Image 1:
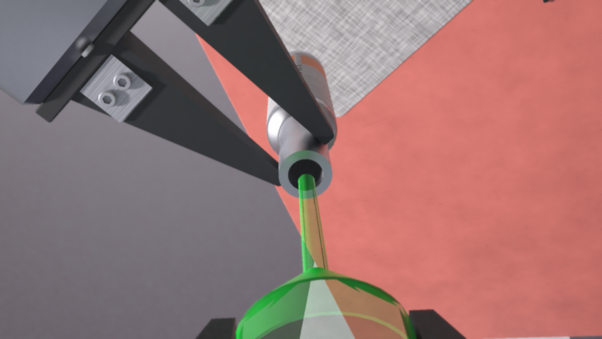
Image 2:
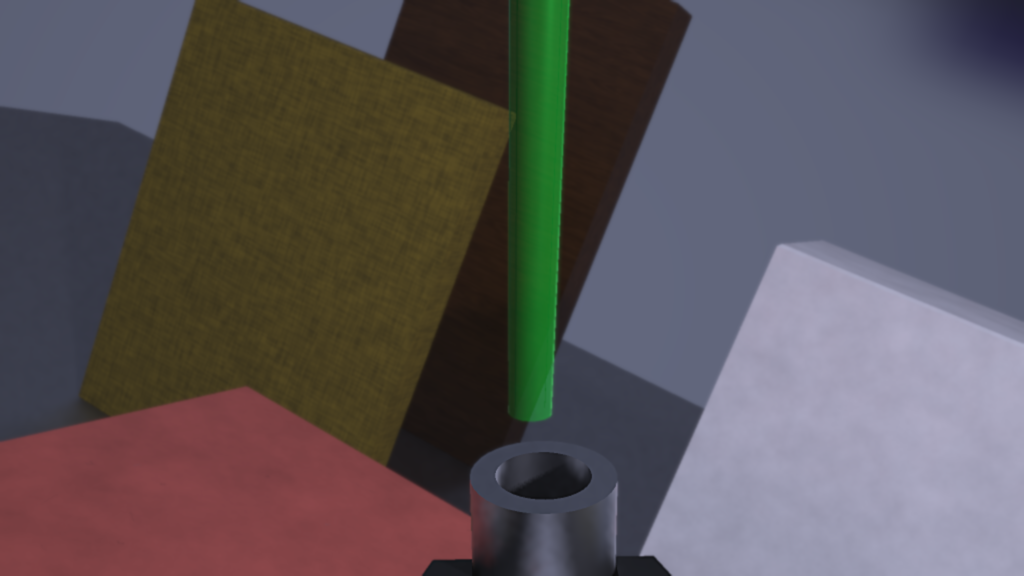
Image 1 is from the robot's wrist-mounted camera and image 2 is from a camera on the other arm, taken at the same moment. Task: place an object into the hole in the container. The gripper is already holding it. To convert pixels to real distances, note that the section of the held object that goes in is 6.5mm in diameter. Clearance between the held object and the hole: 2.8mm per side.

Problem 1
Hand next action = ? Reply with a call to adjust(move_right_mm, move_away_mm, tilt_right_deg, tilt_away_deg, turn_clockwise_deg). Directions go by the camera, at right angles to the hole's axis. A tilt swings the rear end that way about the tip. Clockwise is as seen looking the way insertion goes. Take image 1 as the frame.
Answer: adjust(-0.1, 2.5, -1, -3, 0)
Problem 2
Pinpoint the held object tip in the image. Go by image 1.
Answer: (306, 180)
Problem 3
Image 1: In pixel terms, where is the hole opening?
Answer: (305, 175)
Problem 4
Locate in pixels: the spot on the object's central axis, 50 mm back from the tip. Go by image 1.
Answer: (317, 281)
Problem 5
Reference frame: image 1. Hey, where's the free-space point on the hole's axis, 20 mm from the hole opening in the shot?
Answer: (307, 203)
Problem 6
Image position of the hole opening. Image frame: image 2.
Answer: (543, 474)
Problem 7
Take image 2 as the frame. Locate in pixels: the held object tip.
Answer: (529, 412)
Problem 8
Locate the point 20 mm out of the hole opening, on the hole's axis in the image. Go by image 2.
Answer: (543, 324)
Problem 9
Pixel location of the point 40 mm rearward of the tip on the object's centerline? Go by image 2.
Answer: (537, 72)
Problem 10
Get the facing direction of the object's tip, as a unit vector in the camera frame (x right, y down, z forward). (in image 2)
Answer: [-0.02, 0.97, 0.26]
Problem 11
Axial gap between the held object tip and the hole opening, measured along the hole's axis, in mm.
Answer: 9.4 mm
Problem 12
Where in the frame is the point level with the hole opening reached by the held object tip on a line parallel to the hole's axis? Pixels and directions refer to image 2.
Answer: (530, 482)
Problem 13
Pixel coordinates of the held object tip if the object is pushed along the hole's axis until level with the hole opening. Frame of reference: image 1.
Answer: (305, 168)
